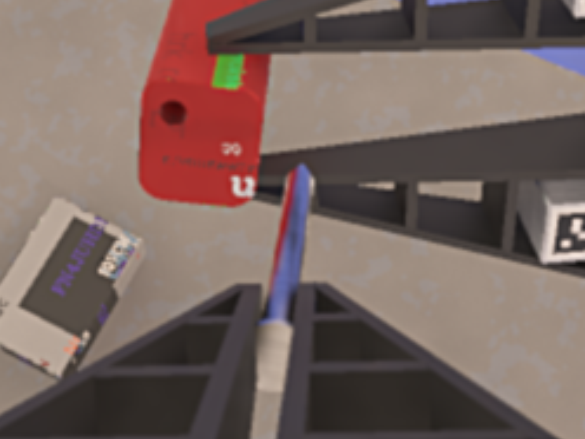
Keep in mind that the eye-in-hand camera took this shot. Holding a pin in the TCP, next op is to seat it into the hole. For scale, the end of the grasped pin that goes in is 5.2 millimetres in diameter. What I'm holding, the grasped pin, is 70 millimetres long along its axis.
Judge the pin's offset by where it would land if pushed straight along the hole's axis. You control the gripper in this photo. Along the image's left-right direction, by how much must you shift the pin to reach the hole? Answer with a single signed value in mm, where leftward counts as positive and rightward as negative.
+27.7 mm

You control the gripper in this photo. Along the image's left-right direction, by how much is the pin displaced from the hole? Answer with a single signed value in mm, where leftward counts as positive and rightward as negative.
-27.7 mm

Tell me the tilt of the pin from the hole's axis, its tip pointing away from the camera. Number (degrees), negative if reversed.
8

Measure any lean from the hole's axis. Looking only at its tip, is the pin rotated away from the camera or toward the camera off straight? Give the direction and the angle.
Away from the camera, 8°

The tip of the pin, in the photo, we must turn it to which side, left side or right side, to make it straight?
left

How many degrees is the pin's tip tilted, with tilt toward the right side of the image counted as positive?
3°

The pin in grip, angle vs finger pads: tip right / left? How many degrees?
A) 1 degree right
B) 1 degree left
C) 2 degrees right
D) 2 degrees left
C

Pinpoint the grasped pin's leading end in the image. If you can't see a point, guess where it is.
x=302, y=165

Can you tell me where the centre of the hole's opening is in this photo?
x=173, y=112

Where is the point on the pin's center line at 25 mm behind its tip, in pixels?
x=294, y=220

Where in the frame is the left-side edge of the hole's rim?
x=159, y=110

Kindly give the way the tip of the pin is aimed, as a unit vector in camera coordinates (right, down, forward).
[0.06, -0.42, 0.90]

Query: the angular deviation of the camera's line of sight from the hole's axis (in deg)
30

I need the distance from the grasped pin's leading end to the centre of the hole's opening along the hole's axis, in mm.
18.1

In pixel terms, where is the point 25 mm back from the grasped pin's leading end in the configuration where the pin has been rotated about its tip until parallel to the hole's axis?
x=297, y=239

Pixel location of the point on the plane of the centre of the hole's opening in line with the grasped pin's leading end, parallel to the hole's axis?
x=305, y=120
